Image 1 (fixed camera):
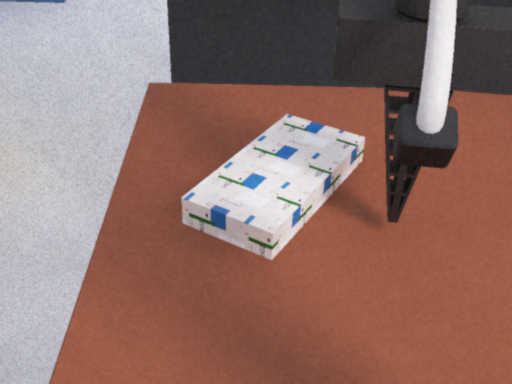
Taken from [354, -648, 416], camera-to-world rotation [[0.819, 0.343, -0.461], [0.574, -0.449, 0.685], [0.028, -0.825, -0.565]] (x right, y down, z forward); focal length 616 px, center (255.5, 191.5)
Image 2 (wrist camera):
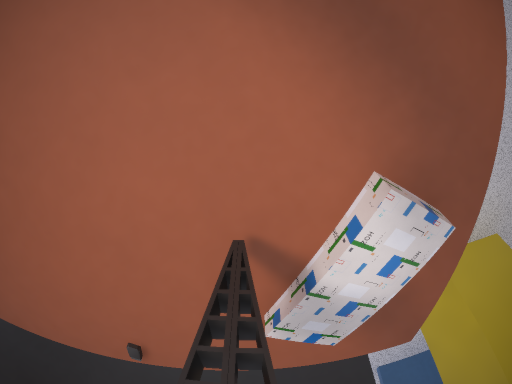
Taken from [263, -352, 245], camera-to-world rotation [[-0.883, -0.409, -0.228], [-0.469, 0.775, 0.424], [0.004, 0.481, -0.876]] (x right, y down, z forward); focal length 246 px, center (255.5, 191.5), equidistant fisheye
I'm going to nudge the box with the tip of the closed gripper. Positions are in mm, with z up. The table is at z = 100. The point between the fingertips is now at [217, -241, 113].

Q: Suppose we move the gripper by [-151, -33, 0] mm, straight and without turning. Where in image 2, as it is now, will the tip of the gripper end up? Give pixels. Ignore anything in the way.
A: [402, 274]

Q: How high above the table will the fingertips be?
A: 13 mm

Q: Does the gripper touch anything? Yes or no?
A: Yes

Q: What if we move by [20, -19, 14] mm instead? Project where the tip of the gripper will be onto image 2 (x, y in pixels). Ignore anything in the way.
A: [221, 232]

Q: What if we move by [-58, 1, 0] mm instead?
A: [303, 273]

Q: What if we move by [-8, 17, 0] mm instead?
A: [238, 267]

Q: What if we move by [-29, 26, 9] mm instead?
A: [257, 290]
